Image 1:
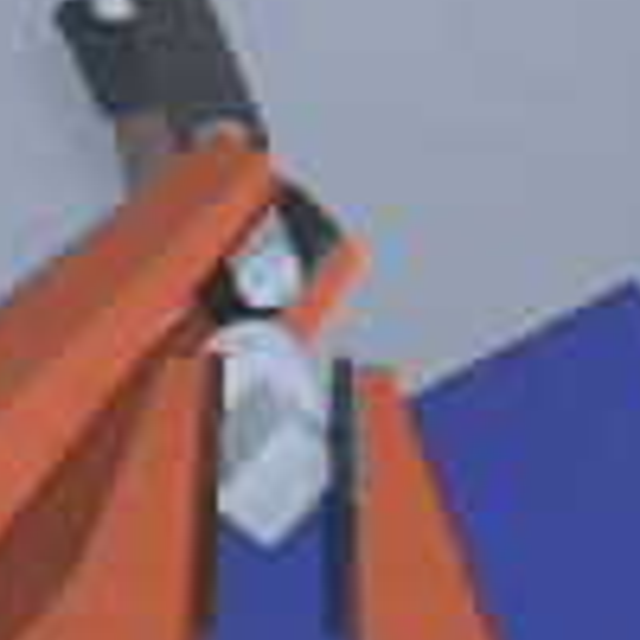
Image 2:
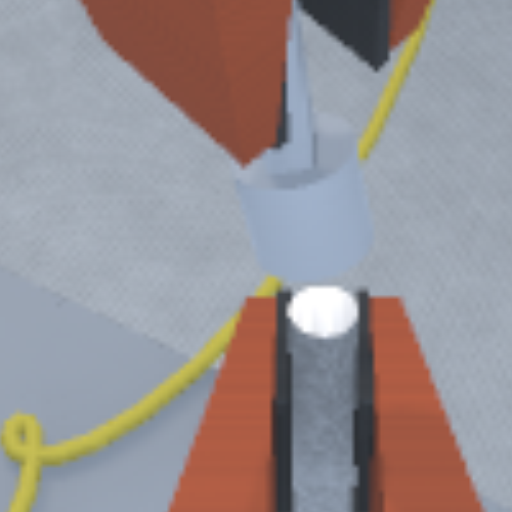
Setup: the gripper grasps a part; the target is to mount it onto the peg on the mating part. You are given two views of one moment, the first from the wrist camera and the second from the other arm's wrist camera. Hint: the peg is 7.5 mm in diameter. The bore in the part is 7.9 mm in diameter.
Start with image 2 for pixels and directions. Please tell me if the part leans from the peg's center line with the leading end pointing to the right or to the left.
Right
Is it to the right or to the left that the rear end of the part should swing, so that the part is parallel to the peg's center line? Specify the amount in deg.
10.8° right
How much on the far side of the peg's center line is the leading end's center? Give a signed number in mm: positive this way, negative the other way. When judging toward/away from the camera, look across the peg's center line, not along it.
-5
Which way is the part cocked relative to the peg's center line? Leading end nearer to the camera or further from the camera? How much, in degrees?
5.1° nearer
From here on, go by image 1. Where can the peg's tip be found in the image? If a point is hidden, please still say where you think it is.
(269, 279)
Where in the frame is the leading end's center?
(251, 372)
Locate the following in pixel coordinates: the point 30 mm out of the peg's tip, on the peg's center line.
(317, 412)
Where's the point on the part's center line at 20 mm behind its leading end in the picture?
(267, 437)
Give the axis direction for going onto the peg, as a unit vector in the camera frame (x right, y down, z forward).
[-0.16, -0.55, 0.82]
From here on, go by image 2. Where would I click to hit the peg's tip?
(324, 310)
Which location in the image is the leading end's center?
(314, 243)
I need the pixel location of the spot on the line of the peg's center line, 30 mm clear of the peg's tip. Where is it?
(326, 89)
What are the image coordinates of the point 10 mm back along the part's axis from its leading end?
(294, 160)
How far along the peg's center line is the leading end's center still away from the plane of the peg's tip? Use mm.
16 mm
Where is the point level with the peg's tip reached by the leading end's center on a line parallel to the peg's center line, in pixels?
(314, 348)
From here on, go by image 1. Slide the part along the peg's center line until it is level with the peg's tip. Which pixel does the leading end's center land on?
(230, 305)
